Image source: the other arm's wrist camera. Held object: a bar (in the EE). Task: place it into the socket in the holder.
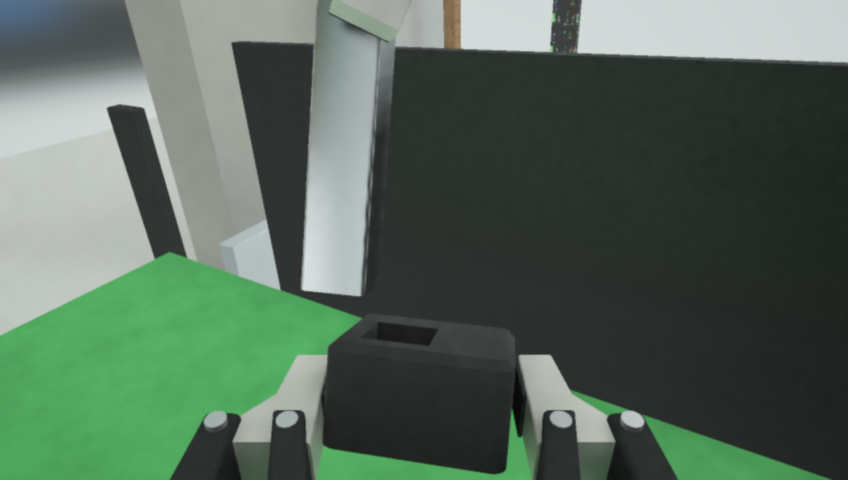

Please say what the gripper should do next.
Shift the bar 15 mm to the right and 1 mm away from the viewer. Then guide it straight in.

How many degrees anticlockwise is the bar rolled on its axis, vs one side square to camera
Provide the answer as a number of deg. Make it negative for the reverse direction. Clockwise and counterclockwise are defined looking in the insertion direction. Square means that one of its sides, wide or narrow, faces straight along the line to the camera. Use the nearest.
-17

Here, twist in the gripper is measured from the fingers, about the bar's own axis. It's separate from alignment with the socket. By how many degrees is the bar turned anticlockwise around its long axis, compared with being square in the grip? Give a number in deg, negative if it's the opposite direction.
-27

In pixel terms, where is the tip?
[341, 287]

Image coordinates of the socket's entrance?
[401, 333]

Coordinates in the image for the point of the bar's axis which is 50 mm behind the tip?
[354, 72]

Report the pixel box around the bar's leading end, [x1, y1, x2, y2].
[299, 279, 380, 296]

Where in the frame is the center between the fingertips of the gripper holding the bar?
[350, 40]

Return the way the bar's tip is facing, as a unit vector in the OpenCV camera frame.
[-0.07, 0.99, 0.09]

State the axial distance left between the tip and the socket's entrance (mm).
11 mm

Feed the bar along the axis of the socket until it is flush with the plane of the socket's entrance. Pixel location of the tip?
[339, 331]
